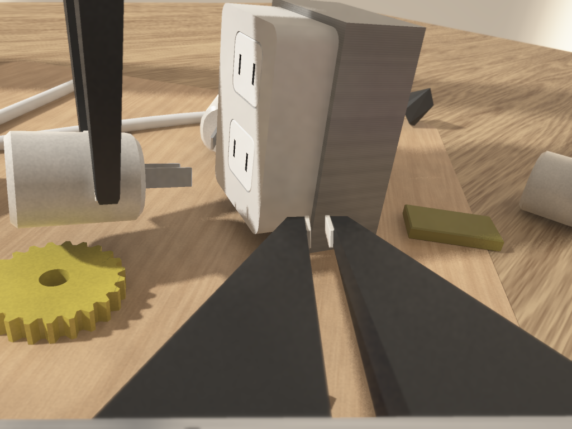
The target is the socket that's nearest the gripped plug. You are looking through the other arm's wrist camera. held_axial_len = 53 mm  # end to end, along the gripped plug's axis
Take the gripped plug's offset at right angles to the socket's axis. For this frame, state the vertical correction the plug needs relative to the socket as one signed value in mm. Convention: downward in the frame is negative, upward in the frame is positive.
+5.3 mm
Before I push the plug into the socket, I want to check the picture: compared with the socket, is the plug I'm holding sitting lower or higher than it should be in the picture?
lower
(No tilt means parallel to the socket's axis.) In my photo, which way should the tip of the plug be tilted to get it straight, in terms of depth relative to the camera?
Toward the camera
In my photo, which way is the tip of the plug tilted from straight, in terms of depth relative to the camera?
Away from the camera
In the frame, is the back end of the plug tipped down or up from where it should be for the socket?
up
